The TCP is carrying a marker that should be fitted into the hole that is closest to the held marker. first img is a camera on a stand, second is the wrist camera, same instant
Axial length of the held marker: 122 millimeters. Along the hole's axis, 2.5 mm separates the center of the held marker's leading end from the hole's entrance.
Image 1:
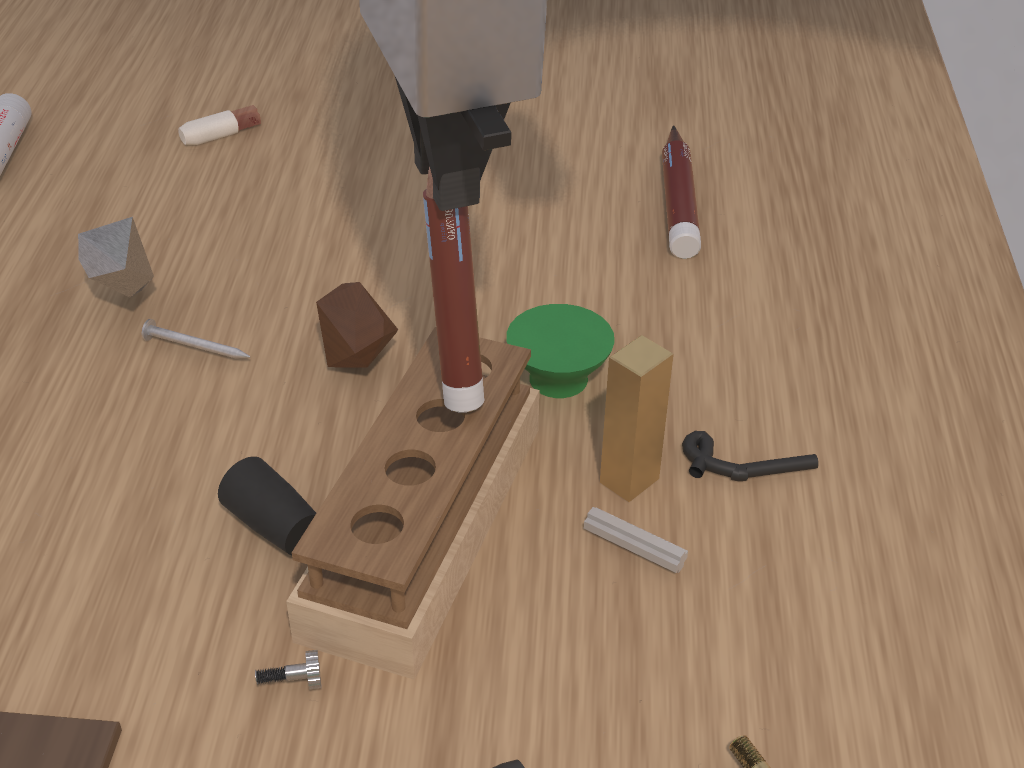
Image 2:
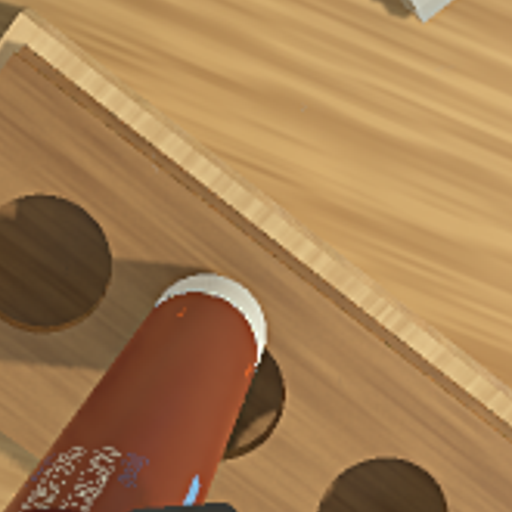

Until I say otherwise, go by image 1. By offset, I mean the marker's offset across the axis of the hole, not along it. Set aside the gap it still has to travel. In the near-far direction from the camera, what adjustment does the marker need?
Move it nearer the camera.
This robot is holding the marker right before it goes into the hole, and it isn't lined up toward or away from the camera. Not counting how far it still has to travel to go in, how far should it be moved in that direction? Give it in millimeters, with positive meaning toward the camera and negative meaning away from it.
+4.2 mm
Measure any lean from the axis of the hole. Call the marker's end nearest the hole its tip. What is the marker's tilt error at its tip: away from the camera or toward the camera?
The tip is off by 10.2° toward the camera.
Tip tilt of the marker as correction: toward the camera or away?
As correction, the tip should be tilted 10.2° away from the camera.
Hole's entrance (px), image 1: [440, 415]
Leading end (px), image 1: [464, 403]
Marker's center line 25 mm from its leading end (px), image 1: [459, 349]
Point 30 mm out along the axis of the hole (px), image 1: [438, 359]
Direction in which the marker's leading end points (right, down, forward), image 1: [0.06, 0.85, 0.52]
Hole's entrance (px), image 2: [217, 396]
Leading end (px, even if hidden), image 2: [208, 329]
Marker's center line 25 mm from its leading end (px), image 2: [182, 377]
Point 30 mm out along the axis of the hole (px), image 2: [231, 461]
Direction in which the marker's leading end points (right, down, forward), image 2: [0.17, -0.32, 0.93]
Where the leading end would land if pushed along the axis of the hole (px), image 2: [207, 325]
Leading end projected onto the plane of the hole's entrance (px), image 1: [464, 407]
